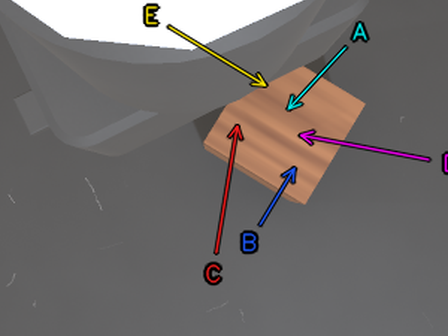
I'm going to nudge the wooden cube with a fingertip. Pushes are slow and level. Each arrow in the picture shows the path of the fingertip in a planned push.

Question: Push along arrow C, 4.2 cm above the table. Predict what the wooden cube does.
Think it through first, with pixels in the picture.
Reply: The push goes from (216, 253) to (237, 126).
In the picture, it goes mostly up.
The center of mass is at (278, 128). Projected to the push's height, it's at (282, 124).
The push's line passes left of the center of mass.
Pushing up, left of the center of mass, turns it clockwise.
Answer: It slides, and turns clockwise by about 30° (seen from above).
